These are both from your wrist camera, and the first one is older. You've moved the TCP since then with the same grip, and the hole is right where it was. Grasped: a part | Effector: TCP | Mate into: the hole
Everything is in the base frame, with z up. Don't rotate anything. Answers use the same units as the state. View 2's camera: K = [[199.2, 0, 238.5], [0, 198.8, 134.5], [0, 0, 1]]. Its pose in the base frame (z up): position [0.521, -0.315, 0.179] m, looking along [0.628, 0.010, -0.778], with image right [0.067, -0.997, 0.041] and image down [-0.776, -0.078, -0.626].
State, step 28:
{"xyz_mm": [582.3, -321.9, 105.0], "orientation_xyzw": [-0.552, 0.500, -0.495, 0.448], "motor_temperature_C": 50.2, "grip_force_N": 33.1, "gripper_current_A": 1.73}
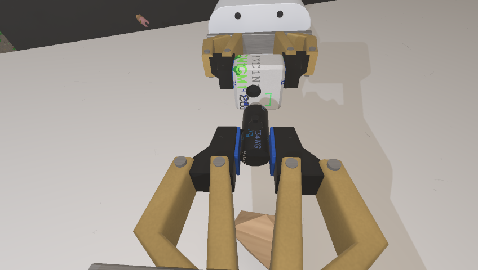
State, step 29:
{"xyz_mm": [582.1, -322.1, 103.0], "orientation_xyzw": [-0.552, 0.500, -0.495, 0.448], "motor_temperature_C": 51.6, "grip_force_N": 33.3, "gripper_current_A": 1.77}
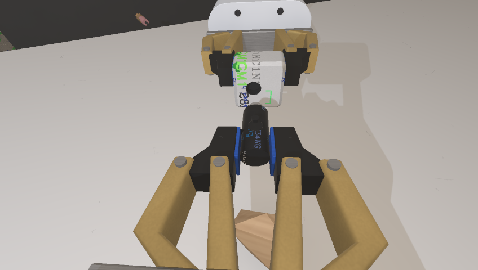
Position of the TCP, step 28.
[582.3, -321.9, 105.0]
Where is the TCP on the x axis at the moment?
582.1 mm
